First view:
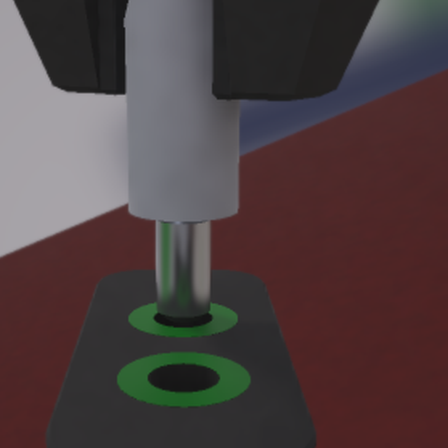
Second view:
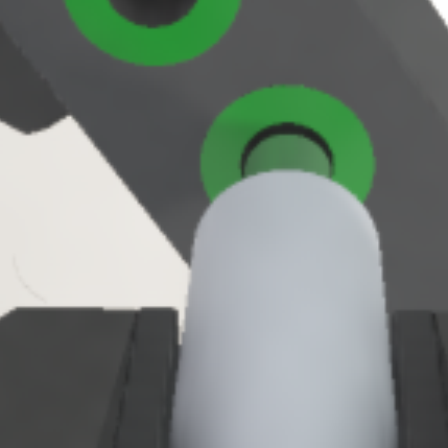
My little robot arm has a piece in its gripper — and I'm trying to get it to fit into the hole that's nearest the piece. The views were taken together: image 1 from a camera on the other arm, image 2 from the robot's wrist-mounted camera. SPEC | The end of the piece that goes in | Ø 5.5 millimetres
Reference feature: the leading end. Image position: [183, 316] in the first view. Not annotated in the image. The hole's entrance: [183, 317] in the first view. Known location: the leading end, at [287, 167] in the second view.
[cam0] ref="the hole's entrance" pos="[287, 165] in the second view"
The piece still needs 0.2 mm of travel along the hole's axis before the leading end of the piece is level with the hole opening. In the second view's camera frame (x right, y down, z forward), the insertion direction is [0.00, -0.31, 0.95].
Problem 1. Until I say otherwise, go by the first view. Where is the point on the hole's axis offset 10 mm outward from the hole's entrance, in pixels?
[183, 221]
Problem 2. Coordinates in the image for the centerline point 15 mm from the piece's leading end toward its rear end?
[183, 169]
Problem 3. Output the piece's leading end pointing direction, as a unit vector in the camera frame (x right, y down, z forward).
[0.00, 0.96, 0.28]
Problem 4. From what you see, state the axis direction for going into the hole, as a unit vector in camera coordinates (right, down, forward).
[0.00, 0.96, 0.28]
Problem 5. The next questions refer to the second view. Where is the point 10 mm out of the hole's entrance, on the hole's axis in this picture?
[285, 242]
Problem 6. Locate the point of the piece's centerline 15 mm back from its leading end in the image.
[286, 291]
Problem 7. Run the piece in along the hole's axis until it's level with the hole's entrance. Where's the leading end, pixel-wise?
[287, 166]
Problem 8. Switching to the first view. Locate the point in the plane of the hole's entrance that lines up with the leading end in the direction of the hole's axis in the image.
[183, 317]
